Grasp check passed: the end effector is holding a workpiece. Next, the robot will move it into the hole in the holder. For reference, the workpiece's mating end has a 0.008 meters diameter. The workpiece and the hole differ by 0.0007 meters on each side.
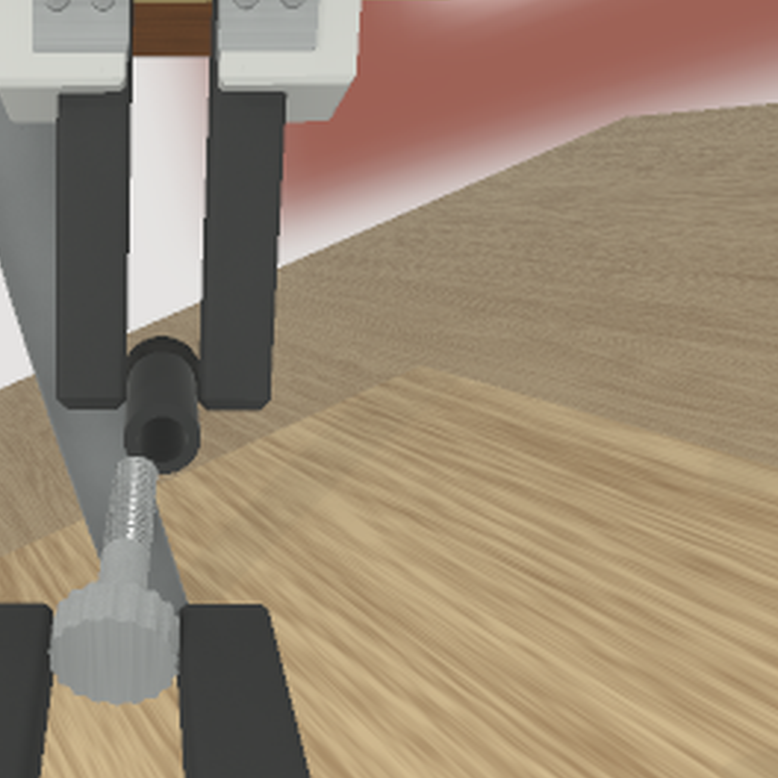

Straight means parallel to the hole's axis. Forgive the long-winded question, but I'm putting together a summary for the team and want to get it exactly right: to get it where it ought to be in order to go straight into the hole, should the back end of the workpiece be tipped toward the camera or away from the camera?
Toward
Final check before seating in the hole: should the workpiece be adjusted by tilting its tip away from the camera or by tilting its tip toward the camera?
It should be adjusted by tilting its tip 9° away from the camera.
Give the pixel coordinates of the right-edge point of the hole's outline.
(186, 440)
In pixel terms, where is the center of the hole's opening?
(162, 440)
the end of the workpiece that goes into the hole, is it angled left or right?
right
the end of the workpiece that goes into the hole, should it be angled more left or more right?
left
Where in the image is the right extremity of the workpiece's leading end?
(157, 473)
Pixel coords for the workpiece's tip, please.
(136, 472)
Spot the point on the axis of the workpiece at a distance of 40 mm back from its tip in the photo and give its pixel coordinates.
(116, 633)
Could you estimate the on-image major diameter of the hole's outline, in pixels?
49 px
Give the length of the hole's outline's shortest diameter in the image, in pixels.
45 px
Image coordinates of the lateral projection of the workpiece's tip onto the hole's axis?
(162, 466)
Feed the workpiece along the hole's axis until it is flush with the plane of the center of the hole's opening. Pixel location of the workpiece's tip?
(137, 446)
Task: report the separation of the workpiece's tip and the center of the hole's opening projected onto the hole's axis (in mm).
11.3 mm
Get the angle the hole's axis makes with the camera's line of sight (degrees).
25°
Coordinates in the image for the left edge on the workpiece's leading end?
(115, 472)
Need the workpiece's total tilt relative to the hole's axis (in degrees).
10°
